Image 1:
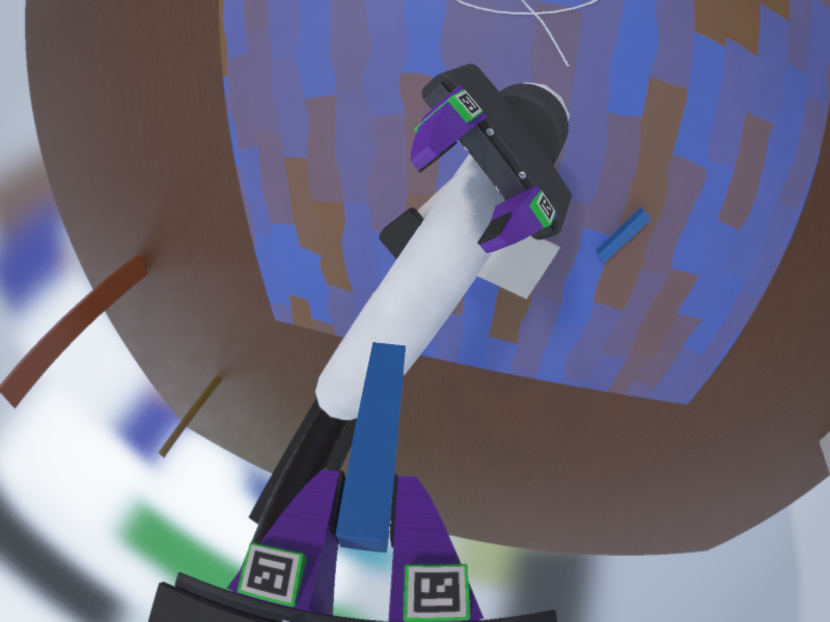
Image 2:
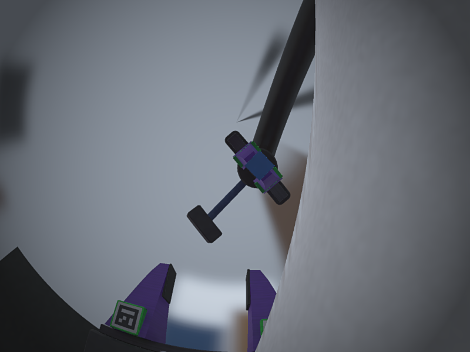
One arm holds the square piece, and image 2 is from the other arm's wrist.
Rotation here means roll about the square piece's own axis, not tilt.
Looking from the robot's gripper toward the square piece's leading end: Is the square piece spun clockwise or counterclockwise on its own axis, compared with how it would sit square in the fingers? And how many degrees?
Clockwise, 5°

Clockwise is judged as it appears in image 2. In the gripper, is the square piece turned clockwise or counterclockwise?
Counterclockwise

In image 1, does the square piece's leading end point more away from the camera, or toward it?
Away

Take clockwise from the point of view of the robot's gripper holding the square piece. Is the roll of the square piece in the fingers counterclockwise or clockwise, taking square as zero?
Clockwise
